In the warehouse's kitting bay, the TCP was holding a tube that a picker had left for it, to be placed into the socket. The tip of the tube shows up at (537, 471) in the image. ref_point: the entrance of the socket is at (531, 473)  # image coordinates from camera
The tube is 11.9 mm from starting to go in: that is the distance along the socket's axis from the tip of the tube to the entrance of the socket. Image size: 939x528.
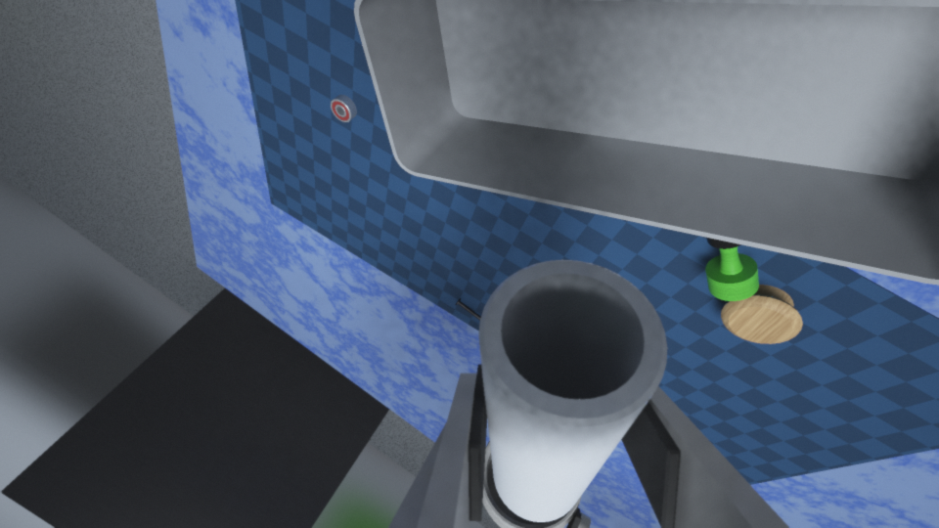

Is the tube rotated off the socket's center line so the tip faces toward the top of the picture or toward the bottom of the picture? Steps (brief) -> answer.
Tip at (537, 471)
50 mm back along its center line: (547, 431)
If it were straight, that would be at (546, 444)
The difference has a component of 13.0 px toward the top of the picture
At about 3.76 px/mm, that's 13.0 / 3.76 = 3.5 mm
Its tail end leans asin(3.5 / 50) = 4° that way, so its tip points toward the bottom of the picture
Final answer: Down
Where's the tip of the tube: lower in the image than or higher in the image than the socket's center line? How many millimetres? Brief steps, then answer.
Tip at (537, 471), socket at (531, 473)
Gap along the axis ≈ 11.9 mm
Pushed straight in, it lands at (535, 476)
Its miss has a component of 3.3 px toward the bottom of the picture
Scale that way ≈ 2.79 px/mm
Offset = 3.3 / 2.79 = 1.2 mm
Final answer: 1.2 mm lower
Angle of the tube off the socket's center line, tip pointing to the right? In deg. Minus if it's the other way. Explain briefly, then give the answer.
Tip at (537, 471)
50 mm back along its center line: (547, 431)
If it were straight, that would be at (546, 444)
The difference has a component of 1.3 px to the right
At about 3.6 px/mm, that's 1.3 / 3.6 = 0.4 mm
Its tail end leans asin(0.4 / 50) = 0° that way
Final answer: 0
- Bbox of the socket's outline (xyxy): [486, 426, 576, 524]
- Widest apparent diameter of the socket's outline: 99 px
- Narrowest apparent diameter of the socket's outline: 89 px
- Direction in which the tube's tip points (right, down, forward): [0.07, 0.59, 0.80]
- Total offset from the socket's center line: 2.2 mm
